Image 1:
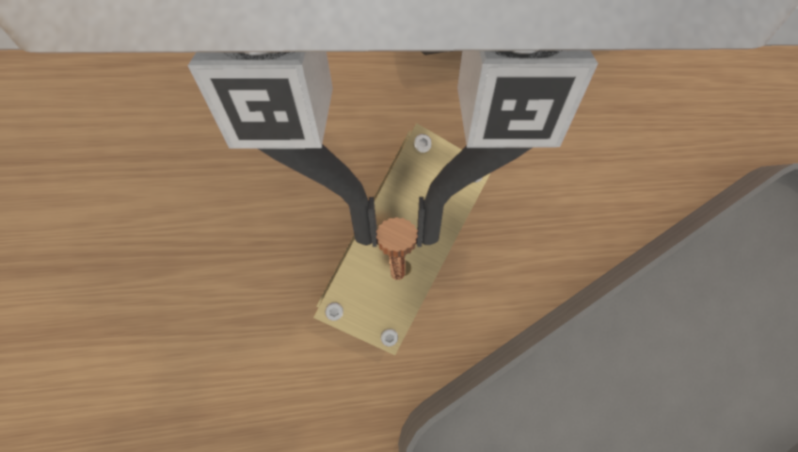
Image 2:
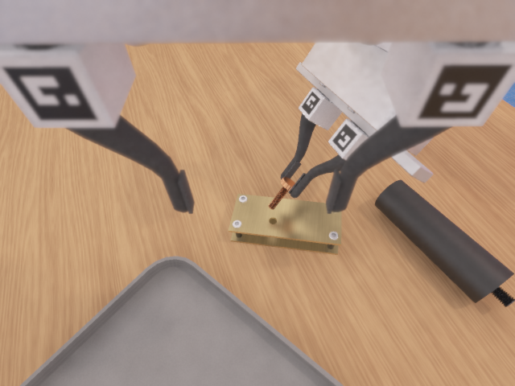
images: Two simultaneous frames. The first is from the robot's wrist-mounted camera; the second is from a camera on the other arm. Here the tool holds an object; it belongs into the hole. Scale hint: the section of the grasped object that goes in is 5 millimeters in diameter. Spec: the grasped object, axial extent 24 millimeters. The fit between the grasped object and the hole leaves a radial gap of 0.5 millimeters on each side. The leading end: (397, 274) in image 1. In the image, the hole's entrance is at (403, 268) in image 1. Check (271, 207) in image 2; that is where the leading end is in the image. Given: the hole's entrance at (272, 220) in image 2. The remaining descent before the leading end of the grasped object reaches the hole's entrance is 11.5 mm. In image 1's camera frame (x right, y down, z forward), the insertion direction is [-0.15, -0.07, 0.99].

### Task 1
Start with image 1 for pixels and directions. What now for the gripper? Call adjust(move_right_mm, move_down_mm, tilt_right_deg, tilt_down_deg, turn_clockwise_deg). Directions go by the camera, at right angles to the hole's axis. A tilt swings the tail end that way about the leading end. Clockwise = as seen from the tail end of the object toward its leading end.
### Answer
adjust(4.1, 0.2, 7, 40, 0)
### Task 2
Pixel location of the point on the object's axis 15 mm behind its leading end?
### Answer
(397, 250)
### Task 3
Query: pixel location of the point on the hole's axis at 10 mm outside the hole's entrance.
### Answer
(408, 273)
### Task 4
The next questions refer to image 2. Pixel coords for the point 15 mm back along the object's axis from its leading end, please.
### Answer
(283, 192)
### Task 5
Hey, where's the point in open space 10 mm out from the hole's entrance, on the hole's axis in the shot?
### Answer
(272, 213)
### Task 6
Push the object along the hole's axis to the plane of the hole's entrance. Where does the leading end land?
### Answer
(271, 216)
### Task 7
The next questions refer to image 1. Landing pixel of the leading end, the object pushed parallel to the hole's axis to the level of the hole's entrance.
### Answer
(393, 268)
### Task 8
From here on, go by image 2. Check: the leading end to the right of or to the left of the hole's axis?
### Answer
left
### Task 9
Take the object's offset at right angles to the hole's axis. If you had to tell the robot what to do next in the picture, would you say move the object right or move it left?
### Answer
I'd say move it right.
